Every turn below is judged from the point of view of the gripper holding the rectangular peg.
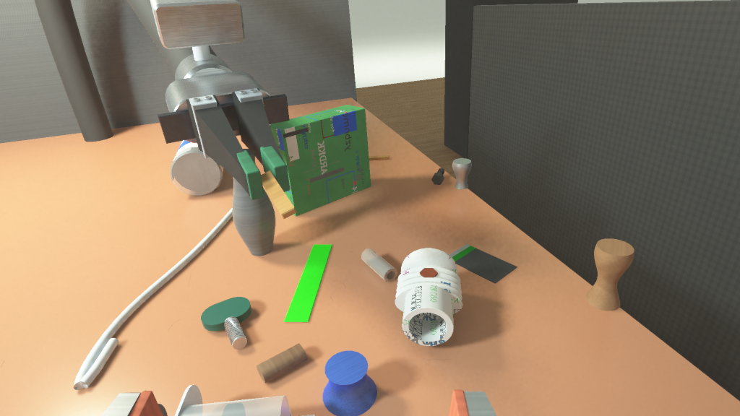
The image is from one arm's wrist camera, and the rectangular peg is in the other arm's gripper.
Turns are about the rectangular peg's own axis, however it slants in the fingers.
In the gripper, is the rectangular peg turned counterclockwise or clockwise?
clockwise

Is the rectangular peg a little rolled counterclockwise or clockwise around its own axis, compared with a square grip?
clockwise
